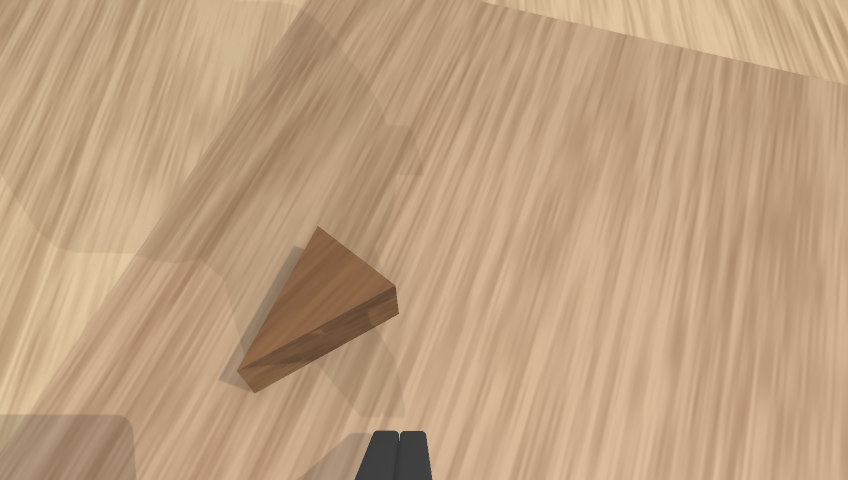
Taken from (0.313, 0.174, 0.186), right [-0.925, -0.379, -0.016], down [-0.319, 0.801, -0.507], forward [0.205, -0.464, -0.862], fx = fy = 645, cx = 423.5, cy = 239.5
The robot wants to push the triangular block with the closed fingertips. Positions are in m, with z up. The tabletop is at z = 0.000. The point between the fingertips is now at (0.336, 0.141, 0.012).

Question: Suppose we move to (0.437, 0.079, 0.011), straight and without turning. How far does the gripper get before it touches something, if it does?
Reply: About 0.033 m
